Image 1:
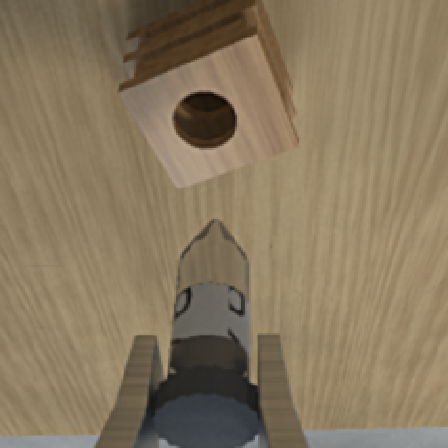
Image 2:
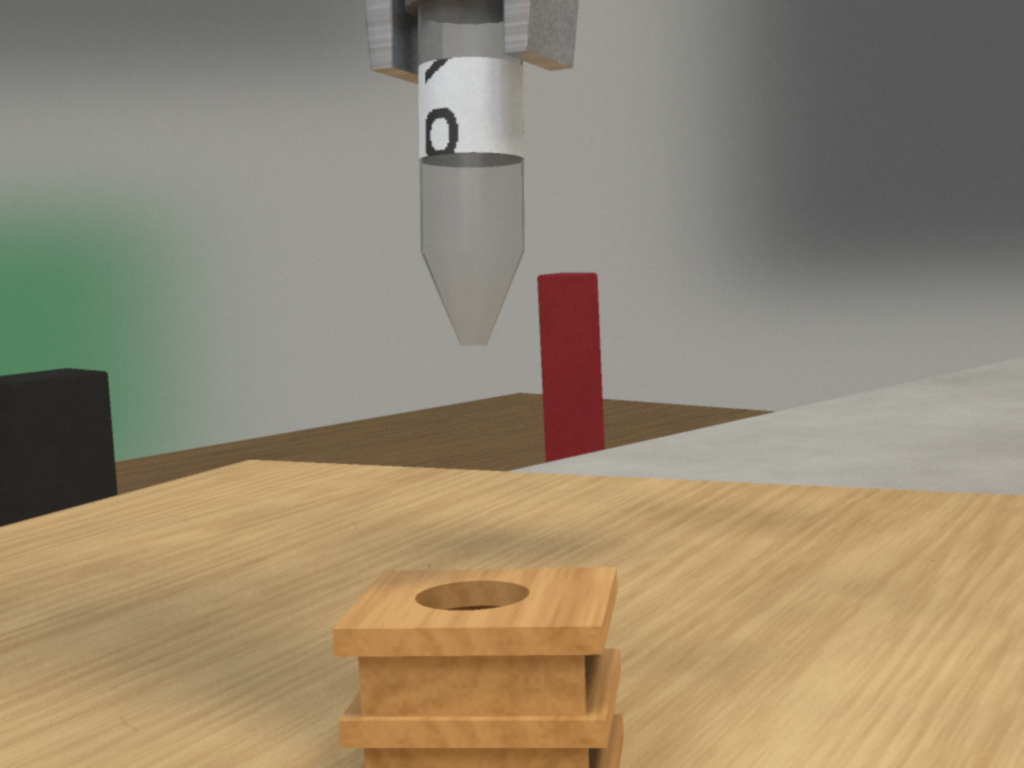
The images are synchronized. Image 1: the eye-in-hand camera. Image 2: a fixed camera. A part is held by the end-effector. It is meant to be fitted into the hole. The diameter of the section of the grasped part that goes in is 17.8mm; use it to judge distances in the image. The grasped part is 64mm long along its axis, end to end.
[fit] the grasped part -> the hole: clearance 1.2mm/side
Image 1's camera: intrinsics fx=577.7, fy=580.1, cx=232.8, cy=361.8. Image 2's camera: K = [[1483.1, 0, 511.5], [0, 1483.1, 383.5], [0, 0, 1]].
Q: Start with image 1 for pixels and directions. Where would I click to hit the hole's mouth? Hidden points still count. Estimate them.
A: (205, 121)
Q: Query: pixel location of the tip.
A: (215, 225)
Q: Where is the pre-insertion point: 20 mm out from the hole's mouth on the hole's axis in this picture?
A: (204, 163)
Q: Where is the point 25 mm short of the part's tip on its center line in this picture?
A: (212, 290)
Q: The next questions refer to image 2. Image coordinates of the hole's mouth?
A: (472, 595)
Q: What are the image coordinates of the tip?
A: (473, 345)
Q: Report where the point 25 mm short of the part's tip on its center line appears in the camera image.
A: (472, 198)
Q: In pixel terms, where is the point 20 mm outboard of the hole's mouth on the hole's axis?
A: (466, 483)
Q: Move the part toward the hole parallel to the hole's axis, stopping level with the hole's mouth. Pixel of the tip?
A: (486, 598)
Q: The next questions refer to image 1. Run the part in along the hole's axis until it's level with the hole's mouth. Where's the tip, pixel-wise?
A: (216, 124)
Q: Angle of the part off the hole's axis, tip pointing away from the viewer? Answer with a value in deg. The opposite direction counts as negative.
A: +6
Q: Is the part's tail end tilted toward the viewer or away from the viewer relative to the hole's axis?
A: toward
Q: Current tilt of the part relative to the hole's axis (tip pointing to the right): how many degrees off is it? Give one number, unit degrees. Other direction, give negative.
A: +1
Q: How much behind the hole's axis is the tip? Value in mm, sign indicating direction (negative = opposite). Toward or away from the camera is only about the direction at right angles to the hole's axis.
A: +1
